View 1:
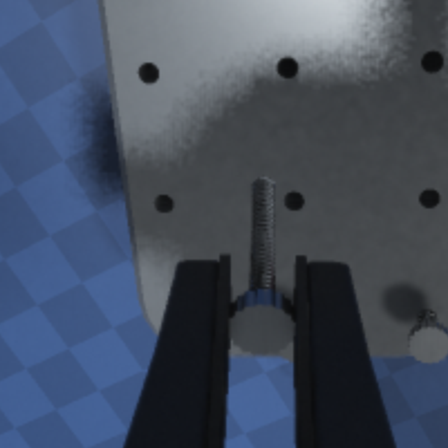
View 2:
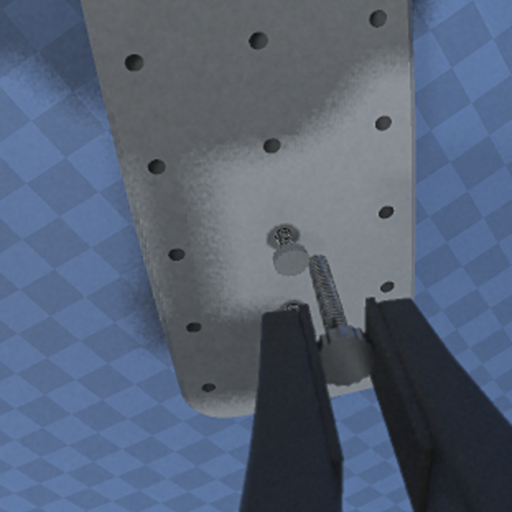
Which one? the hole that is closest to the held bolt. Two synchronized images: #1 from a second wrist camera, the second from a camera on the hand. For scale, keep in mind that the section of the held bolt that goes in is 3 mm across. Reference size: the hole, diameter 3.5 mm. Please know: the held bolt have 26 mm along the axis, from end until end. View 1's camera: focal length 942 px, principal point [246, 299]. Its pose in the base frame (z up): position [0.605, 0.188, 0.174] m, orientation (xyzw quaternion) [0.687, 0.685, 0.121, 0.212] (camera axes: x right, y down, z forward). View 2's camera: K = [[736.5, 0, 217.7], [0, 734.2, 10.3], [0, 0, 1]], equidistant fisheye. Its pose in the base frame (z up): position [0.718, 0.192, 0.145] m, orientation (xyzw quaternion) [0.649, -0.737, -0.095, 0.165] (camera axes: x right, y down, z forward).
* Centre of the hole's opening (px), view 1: [287, 67]
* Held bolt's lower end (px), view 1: [263, 185]
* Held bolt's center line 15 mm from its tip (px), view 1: [262, 262]
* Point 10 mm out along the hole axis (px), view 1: [281, 83]
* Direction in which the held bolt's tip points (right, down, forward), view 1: [0.02, -0.66, 0.75]
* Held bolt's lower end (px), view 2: [317, 262]
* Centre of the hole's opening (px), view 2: [272, 145]
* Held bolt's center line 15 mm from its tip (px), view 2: [332, 314]
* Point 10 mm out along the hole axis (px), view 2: [282, 173]
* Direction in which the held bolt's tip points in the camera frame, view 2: [0.00, -0.13, 0.99]
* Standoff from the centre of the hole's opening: 40.7 mm
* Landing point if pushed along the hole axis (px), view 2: [267, 125]
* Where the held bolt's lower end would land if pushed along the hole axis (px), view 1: [291, 97]
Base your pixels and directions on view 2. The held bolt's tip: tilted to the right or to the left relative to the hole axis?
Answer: Right
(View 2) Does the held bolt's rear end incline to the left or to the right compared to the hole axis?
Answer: Left
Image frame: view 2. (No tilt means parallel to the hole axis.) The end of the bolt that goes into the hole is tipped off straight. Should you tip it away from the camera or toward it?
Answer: toward
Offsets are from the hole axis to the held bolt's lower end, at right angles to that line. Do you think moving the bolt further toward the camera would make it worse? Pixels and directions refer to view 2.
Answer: Yes
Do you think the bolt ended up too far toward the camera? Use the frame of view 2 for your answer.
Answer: Yes
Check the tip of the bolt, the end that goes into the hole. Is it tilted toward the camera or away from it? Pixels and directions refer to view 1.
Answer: Toward the camera
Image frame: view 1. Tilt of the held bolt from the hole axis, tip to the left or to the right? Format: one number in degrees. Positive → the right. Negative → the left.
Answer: -9
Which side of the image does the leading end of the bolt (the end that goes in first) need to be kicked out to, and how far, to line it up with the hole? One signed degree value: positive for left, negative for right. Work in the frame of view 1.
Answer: -9°
